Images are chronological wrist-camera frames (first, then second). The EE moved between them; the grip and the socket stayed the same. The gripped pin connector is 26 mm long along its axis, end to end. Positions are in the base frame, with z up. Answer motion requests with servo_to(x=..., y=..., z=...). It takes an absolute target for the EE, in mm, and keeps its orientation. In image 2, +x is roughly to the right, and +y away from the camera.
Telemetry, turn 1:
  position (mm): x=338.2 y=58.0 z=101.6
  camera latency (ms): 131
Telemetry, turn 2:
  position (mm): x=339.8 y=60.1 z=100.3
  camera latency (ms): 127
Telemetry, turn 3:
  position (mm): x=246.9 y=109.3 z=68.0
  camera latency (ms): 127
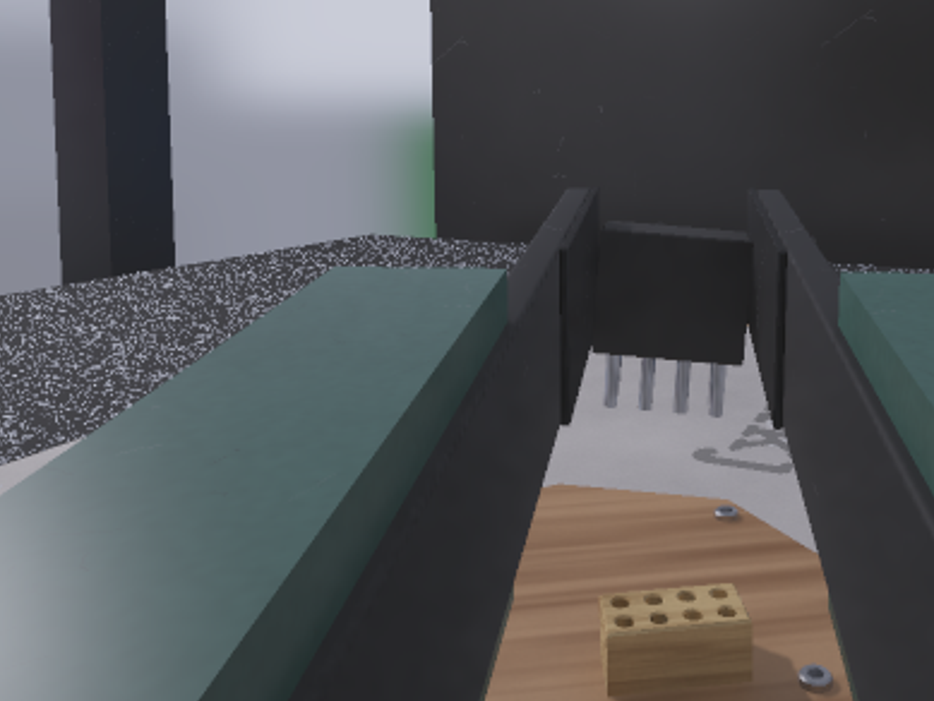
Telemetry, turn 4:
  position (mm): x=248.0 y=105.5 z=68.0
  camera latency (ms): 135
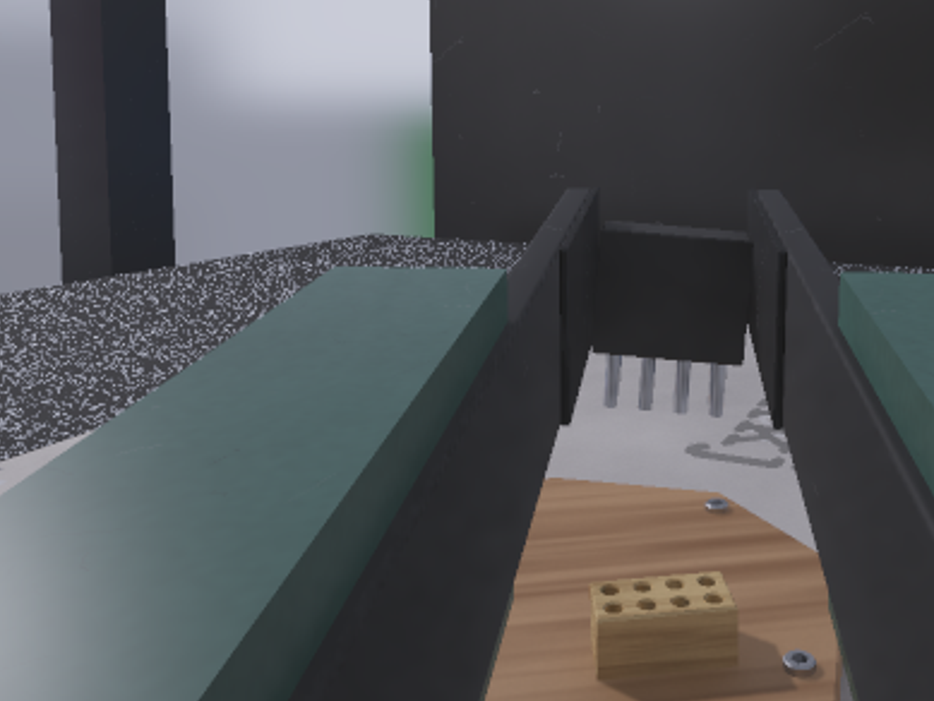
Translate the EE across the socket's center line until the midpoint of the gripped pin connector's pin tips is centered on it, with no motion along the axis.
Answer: servo_to(x=248.3, y=109.7, z=68.0)
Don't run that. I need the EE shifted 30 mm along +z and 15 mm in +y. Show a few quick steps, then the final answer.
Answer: Now at x=248.0 y=105.5 z=68.0
Move by x=0.0 y=15.0 z=30.0
x: 248.0 + 0.0 = 248.0
y: 105.5 + 15.0 = 120.5
z: 68.0 + 30.0 = 98.0
=> servo_to(x=248.0, y=120.5, z=98.0)
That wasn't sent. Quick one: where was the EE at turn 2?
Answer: x=339.8 y=60.1 z=100.3
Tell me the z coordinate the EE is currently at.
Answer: 68.0
